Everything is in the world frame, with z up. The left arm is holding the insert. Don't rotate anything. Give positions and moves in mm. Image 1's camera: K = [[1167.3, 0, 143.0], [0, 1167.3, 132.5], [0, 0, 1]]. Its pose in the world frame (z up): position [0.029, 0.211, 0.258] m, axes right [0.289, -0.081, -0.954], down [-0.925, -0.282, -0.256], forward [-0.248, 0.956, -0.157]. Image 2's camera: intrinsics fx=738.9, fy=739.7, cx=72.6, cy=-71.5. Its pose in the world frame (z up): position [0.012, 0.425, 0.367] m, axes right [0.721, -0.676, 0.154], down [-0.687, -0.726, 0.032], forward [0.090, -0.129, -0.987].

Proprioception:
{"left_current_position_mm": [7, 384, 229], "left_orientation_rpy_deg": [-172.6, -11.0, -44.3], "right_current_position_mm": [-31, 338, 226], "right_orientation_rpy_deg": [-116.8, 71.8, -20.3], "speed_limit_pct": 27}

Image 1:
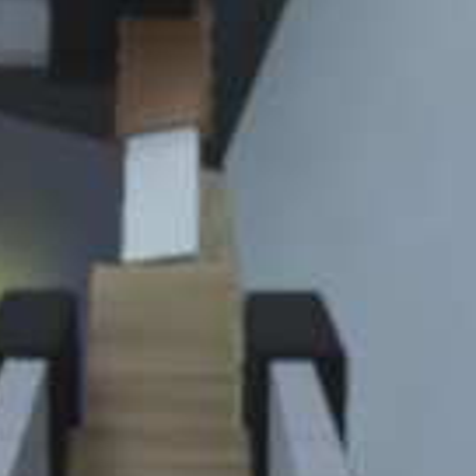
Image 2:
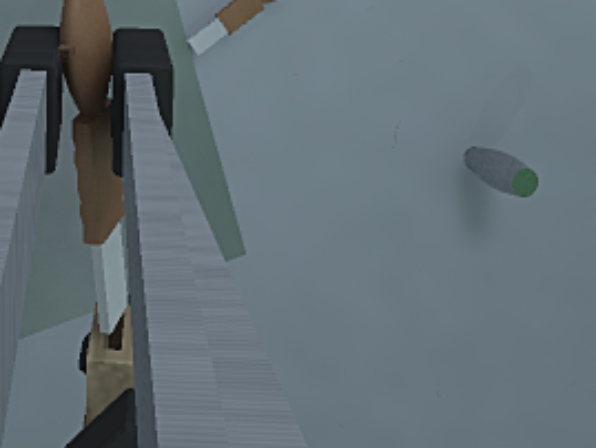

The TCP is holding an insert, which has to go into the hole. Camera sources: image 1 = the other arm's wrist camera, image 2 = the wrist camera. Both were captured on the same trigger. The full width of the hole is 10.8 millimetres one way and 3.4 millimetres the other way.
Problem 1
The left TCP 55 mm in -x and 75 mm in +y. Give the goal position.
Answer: [-48, 459, 229]
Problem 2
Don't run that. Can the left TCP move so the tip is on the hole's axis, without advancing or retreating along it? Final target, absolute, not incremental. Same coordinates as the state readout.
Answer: [7, 384, 229]
